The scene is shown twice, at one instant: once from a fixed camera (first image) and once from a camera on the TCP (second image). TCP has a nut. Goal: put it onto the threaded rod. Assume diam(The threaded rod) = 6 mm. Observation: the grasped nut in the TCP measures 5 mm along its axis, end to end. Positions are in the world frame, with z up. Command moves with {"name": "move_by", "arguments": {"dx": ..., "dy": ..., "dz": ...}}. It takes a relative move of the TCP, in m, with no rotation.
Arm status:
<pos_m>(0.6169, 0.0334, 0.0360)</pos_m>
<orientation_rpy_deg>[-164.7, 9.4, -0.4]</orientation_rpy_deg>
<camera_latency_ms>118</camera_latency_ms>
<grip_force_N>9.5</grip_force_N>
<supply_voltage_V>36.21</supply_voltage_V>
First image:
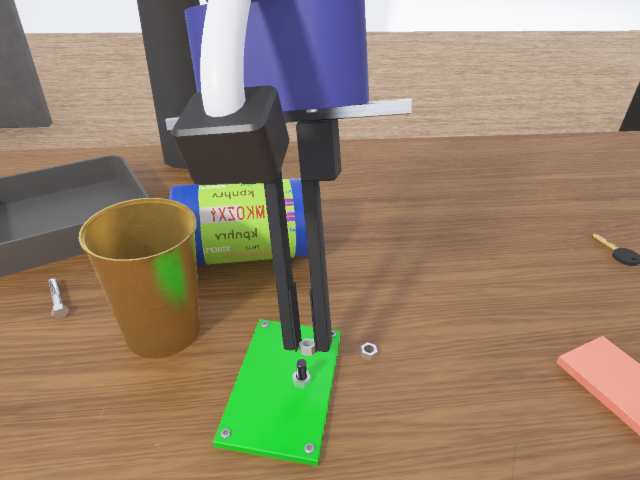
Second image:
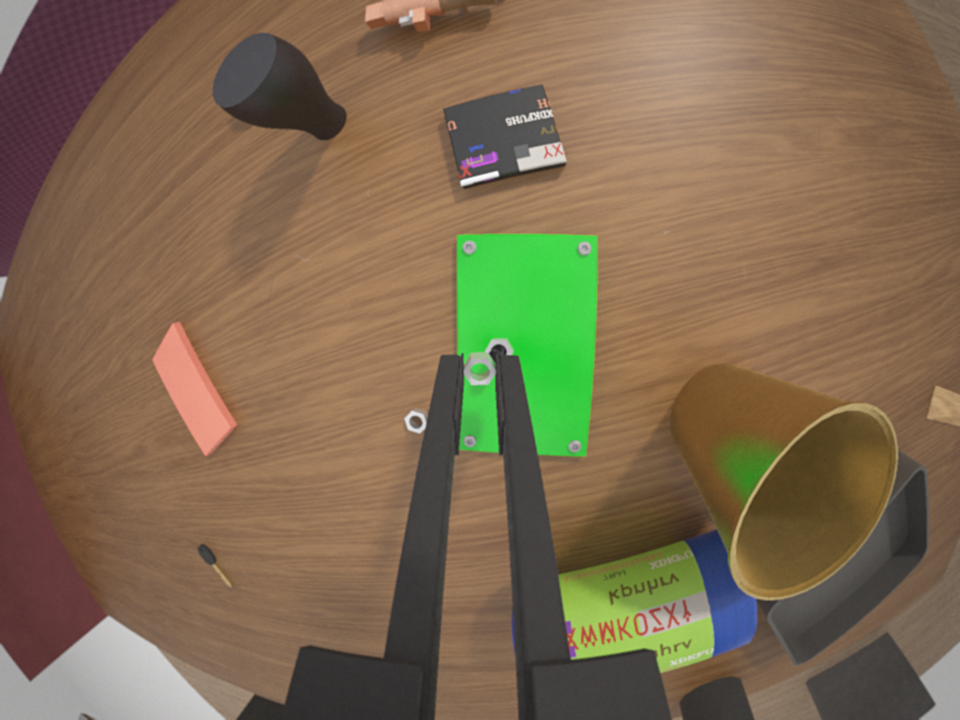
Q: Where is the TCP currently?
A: (0.6169, 0.0334, 0.0360)

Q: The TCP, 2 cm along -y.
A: {"name": "move_by", "arguments": {"dx": 0.0000, "dy": -0.0200, "dz": 0.0000}}
